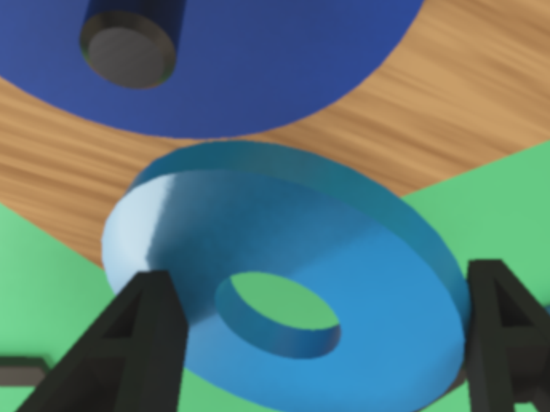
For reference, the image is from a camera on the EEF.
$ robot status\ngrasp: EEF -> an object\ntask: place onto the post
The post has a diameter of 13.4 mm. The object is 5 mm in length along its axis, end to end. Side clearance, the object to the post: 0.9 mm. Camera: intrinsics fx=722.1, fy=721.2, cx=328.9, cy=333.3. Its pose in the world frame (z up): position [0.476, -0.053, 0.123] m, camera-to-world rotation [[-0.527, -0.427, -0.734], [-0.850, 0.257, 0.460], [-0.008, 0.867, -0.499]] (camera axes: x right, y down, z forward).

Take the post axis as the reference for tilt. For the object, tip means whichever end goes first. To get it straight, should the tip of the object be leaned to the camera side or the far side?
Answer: Lean it 3° to the camera side.
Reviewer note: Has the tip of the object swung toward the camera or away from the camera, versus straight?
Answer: The tip has swung 3° away from the camera.
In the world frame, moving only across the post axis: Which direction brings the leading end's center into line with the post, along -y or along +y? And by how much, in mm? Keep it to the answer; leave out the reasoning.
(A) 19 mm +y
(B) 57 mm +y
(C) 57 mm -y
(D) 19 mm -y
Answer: A
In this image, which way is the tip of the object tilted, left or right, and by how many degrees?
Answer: Right, 17 degrees
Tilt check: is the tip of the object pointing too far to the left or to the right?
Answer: right
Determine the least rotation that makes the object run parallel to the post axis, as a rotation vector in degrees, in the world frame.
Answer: [10, -14, 0]
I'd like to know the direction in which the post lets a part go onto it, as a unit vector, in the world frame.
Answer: [0.00, 0.00, -1.00]
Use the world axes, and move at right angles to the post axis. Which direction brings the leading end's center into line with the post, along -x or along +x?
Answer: +x
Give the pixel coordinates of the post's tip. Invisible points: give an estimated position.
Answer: (126,59)
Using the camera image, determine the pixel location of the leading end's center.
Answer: (290,288)
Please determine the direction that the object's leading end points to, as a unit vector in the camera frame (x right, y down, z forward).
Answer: [0.28, -0.77, 0.57]
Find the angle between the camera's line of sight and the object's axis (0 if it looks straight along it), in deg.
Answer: 53
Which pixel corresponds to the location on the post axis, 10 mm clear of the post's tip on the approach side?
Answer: (115,110)
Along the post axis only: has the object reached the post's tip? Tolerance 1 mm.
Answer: no
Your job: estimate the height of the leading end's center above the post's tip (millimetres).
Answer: 37
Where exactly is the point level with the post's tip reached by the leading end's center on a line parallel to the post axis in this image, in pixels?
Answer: (299,74)
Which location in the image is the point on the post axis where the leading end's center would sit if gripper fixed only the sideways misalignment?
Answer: (79,275)
